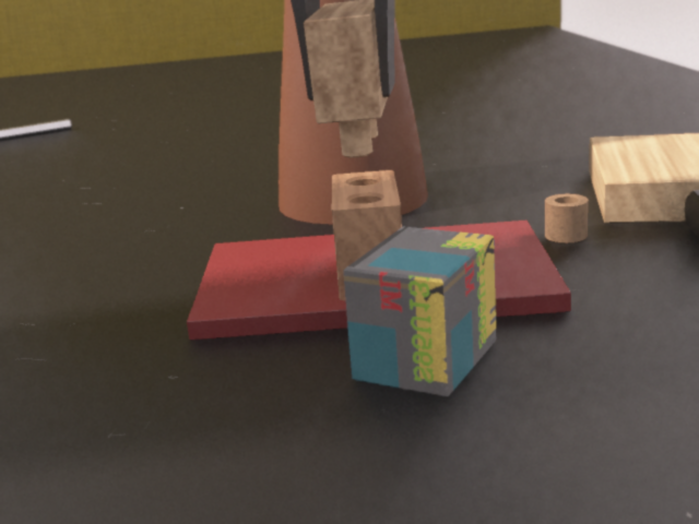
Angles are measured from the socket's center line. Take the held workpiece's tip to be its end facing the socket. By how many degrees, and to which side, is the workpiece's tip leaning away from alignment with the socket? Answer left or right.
2.2 degrees, right
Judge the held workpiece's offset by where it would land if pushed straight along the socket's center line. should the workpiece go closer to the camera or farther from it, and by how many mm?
farther from the camera, 3.8 mm
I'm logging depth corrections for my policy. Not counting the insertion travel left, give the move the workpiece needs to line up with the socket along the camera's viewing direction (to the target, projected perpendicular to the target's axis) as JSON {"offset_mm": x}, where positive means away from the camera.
{"offset_mm": 3.8}
